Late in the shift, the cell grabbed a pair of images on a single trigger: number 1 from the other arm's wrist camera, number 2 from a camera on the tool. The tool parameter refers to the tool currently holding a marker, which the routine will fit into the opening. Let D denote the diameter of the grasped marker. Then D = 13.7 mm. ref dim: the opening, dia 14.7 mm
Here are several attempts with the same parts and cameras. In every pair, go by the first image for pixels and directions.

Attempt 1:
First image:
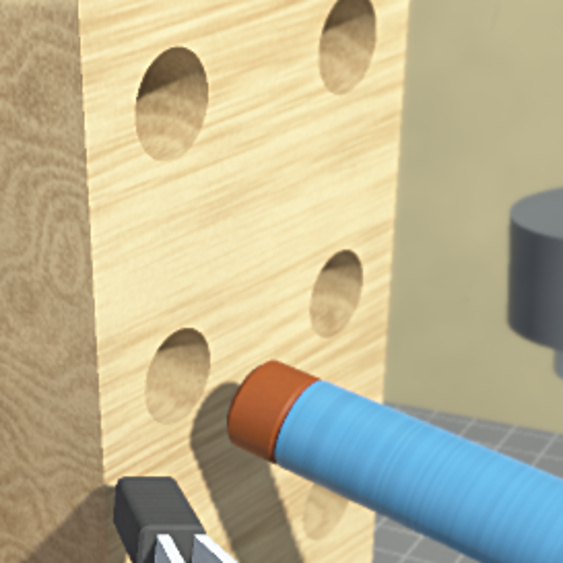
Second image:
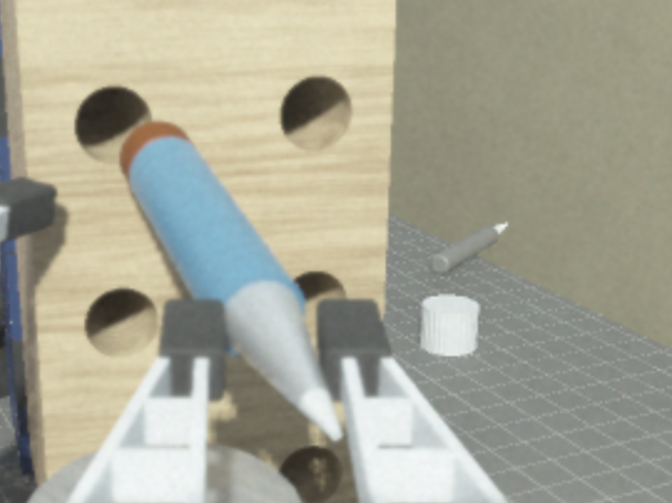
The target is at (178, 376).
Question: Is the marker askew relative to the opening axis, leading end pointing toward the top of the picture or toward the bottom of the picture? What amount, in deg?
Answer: Up, 7 degrees

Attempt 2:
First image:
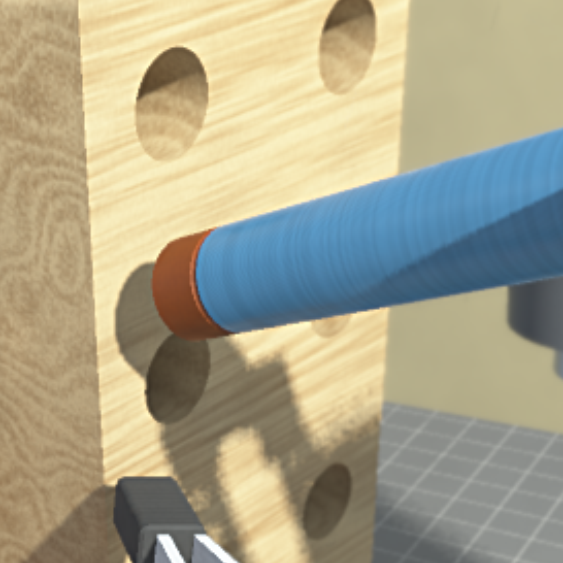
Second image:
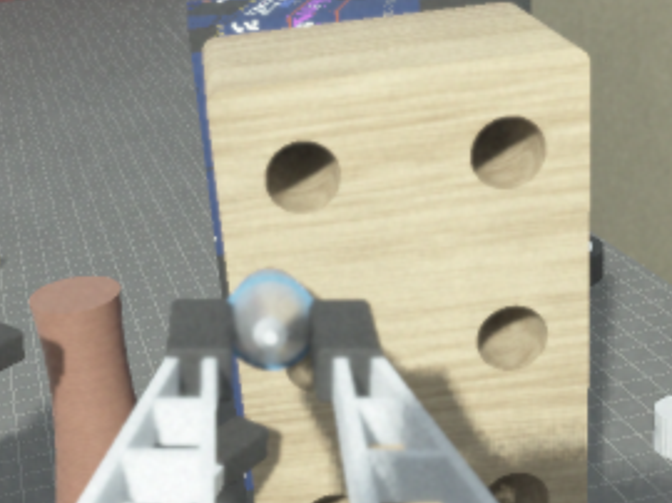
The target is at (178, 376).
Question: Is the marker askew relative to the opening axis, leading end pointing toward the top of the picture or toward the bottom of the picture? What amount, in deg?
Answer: Down, 18 degrees

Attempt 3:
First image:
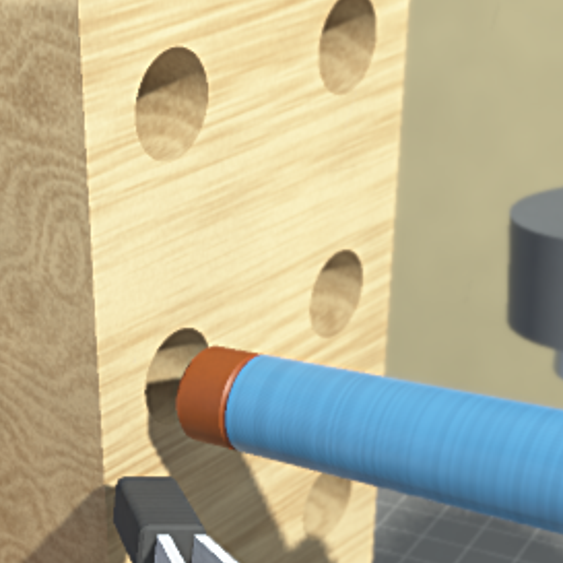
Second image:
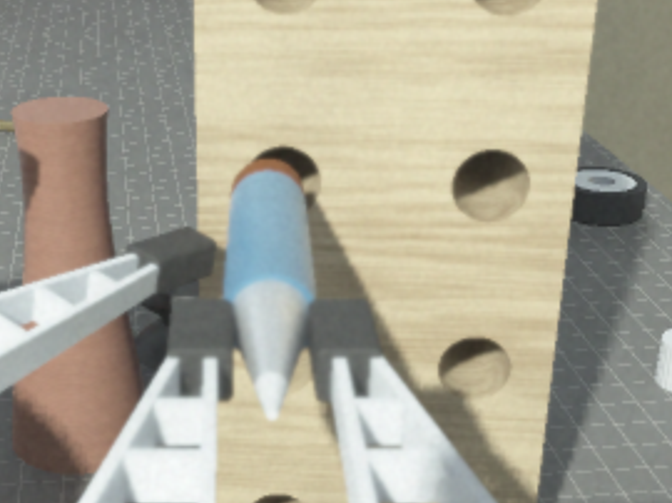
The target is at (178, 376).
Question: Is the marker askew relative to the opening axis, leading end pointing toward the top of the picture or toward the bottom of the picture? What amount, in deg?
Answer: Down, 4 degrees
